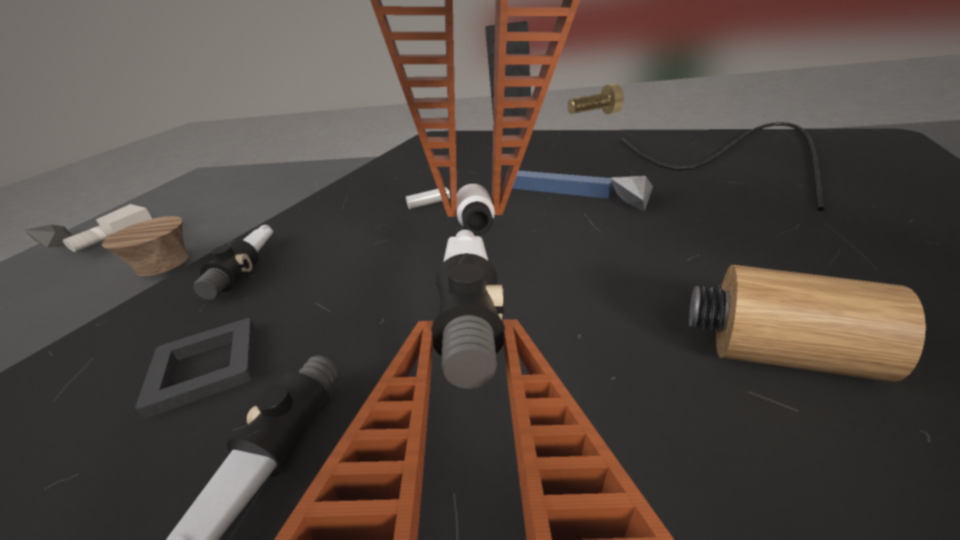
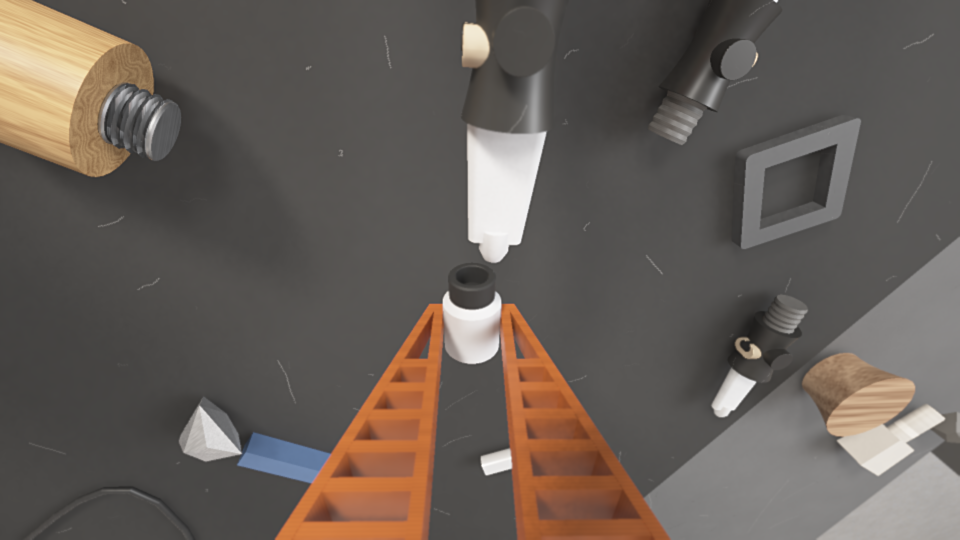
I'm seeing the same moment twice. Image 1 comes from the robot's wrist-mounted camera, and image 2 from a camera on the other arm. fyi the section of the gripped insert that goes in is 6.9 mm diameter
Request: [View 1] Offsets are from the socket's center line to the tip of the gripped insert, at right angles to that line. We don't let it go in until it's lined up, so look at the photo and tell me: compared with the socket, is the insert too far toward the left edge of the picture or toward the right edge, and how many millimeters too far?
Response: Toward the left edge, 5.7 mm

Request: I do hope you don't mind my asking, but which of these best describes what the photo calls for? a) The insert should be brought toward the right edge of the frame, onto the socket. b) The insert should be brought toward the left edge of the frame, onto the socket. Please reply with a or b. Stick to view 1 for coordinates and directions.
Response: a

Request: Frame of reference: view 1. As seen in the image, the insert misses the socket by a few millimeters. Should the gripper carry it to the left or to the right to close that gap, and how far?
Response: To the right, 5.7 mm

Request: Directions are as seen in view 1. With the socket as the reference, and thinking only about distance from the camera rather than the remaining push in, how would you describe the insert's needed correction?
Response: Closer to the camera

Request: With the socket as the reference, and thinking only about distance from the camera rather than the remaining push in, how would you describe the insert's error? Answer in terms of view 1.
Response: Further from the camera than the target

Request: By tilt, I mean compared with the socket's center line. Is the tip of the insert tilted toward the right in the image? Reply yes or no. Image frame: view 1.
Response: yes

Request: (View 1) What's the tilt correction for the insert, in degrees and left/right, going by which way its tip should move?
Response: 3° left
